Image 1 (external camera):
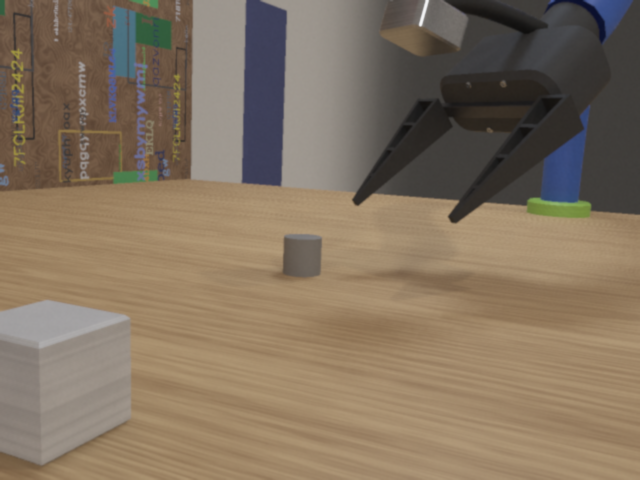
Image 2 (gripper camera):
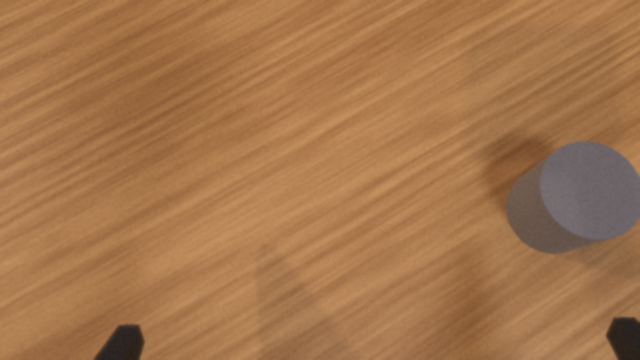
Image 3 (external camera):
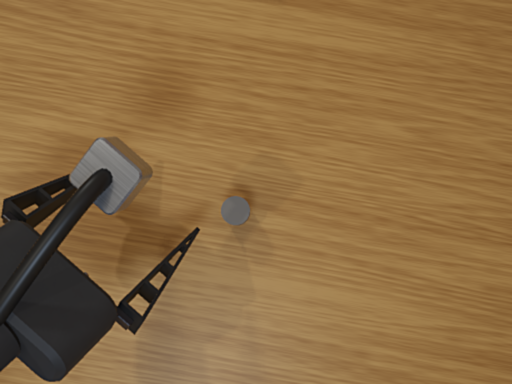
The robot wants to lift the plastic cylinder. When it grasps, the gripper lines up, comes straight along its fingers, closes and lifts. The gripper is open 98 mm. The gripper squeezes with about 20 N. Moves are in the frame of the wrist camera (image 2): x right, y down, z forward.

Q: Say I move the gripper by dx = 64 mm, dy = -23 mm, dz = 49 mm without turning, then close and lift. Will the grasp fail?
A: No

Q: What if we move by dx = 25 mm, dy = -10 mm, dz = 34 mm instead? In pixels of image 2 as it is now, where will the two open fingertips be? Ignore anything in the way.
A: (274, 258) and (627, 252)

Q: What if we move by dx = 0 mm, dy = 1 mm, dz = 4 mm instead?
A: (148, 332) and (599, 326)

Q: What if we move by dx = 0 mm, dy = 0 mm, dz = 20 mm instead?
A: (170, 308) and (562, 302)

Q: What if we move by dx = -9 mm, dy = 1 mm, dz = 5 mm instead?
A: (107, 329) and (554, 322)
